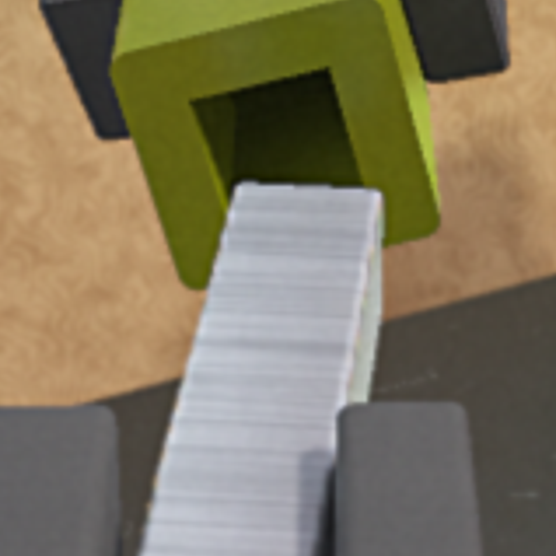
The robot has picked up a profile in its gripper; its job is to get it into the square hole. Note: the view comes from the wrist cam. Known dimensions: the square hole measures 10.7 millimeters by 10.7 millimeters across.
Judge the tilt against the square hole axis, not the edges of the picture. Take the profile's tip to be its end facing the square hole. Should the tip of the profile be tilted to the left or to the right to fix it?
The tip should be tilted to the left.
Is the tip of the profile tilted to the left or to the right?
The tip is tilted to the right.
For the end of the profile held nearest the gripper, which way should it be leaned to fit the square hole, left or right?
right
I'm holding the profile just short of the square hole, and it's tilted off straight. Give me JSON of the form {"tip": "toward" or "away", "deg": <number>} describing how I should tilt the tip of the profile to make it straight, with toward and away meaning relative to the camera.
{"tip": "away", "deg": 4}
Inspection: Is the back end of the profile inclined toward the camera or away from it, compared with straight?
The back end is inclined 4° away from the camera.
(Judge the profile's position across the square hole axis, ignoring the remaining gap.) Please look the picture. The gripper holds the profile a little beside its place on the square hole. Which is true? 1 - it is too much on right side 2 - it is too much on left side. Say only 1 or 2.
1
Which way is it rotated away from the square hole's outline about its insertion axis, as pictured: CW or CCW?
CW
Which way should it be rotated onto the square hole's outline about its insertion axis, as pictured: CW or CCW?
CCW
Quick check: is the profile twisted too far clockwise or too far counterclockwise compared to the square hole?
clockwise
